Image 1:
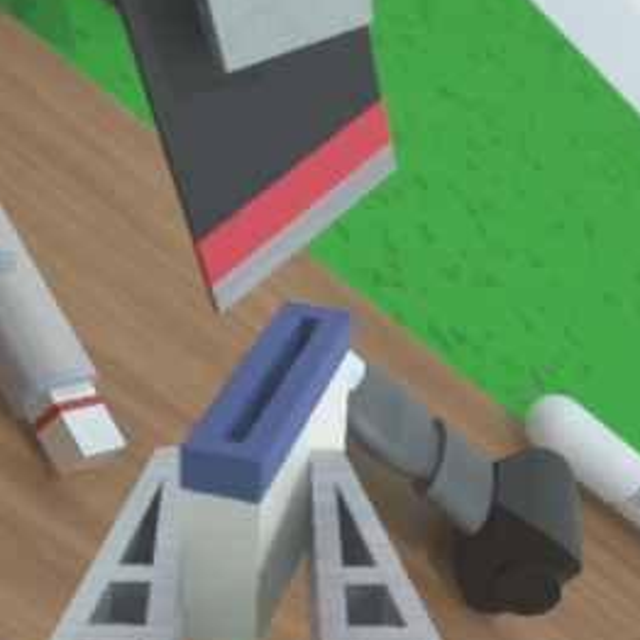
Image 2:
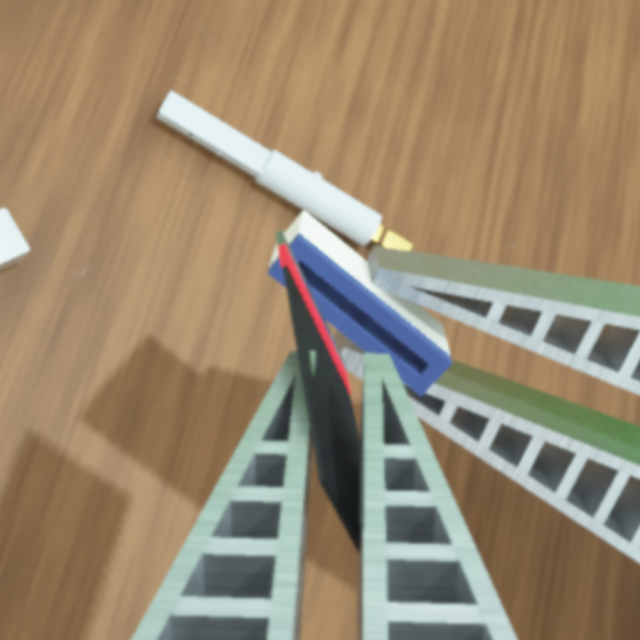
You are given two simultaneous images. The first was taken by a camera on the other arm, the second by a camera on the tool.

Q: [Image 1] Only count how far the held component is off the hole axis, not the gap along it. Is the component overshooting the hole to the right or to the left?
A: right
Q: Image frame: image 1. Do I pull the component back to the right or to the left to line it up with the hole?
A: left
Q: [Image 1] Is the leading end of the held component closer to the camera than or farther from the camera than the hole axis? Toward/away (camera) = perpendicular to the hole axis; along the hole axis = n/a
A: Farther
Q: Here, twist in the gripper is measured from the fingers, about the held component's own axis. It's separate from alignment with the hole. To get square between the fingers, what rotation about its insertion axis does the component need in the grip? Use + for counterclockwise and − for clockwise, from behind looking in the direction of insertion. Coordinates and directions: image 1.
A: -22°
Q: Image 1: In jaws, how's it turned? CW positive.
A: -22°
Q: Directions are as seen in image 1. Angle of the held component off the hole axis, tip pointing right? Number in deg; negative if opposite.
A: 13
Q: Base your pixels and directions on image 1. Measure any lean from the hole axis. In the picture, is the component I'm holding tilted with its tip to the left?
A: No
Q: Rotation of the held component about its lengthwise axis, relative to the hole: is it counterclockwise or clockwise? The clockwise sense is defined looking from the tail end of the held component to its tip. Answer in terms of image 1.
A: Clockwise
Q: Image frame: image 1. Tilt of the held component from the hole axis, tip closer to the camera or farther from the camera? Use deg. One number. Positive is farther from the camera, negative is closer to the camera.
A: 16
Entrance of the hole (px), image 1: (274, 372)
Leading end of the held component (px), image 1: (308, 237)
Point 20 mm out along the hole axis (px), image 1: (281, 204)
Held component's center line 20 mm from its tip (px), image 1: (271, 90)
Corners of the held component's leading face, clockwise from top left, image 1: (213, 310), (388, 166), (396, 169), (221, 313)
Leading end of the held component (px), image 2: (310, 298)
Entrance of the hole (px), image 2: (360, 319)
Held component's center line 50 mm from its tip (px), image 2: (353, 513)
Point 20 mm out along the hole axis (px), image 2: (361, 355)
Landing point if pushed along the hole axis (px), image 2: (313, 280)
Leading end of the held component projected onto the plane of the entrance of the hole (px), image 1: (303, 330)
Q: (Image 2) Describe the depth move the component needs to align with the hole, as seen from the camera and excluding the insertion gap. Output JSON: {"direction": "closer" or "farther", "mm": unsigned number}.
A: {"direction": "farther", "mm": 6.9}
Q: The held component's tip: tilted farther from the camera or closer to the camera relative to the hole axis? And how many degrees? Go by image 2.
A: Closer, 19 deg
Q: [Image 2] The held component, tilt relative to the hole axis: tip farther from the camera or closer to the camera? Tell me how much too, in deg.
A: Closer, 19 deg
